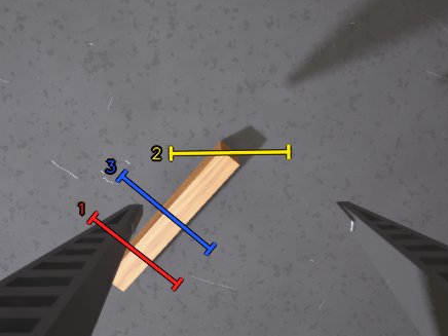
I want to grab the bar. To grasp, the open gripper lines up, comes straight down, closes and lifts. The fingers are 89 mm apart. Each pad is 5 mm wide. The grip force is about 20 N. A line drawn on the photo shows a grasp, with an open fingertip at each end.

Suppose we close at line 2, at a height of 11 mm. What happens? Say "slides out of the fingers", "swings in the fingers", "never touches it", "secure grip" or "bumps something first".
slides out of the fingers
